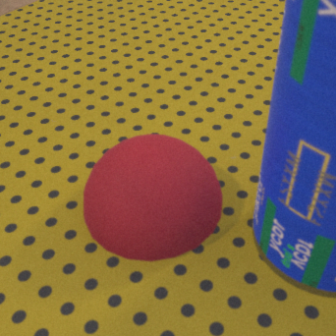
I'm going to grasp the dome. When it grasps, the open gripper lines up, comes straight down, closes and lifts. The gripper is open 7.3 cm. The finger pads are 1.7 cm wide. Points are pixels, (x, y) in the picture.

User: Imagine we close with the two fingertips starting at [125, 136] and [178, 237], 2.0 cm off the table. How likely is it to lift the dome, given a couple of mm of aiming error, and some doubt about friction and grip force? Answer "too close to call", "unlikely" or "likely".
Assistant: too close to call
